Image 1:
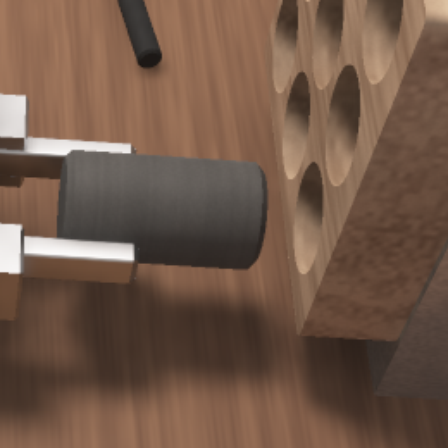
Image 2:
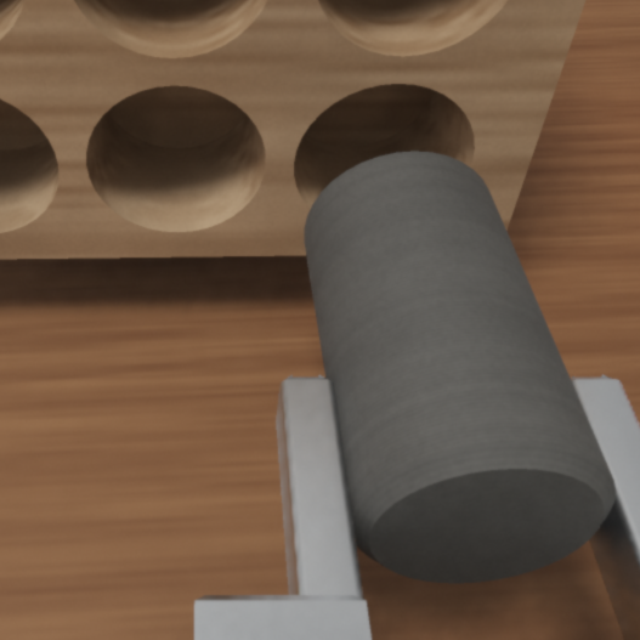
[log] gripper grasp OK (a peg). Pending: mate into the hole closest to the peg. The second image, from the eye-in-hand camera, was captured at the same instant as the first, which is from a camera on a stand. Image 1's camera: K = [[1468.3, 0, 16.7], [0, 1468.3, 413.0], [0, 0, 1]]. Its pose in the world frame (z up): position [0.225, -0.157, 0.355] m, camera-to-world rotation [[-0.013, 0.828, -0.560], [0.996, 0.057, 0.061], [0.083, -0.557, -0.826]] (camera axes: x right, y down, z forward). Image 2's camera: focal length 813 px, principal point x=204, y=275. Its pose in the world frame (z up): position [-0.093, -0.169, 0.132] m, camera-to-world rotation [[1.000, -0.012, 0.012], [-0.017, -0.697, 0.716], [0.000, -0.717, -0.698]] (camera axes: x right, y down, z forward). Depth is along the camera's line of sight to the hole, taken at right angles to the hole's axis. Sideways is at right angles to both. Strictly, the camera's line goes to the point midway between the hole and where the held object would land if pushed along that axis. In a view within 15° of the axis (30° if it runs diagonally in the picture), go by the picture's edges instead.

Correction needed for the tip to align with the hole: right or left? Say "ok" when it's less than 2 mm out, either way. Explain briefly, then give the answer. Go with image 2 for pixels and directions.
Tip at x=395, y=220, hole at x=383, y=162
Gap along the axis ≈ 14.7 mm
Pushed straight in, it lands at x=379, y=167
Its miss has a component of 4.5 px left
Scale that way ≈ 5.74 px/mm
Offset = 4.5 / 5.74 = 0.8 mm
Answer: ok
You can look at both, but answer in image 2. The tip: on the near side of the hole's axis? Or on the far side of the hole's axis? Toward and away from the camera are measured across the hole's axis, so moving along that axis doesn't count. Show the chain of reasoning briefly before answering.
Image 2: tip at x=395, y=220, hole at x=383, y=162
Image 1: tip at x=256, y=216, hole at x=308, y=218
Let g be the gap along the axis, d the offset away from image 2's camera, and s the offset to the right in image 2
s ≈ -0.8 mm
In image 2 it looks 9.8 mm out along the axis: 0.62 g + 0.78 d = 9.8
In image 1 it looks 14.5 mm out along the axis: 0.97 g + 0.11 d - 0.22 s = 14.5
Solving: g = 14.7 mm, d = 0.9 mm
Answer: far side
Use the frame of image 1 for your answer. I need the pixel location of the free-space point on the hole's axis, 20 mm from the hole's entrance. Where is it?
x=239, y=213
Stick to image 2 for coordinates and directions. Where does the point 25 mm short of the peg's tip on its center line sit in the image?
x=427, y=332
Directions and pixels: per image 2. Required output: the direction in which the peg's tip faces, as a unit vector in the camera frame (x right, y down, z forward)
[-0.02, -0.70, 0.72]
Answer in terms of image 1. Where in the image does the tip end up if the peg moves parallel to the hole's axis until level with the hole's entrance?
x=306, y=219
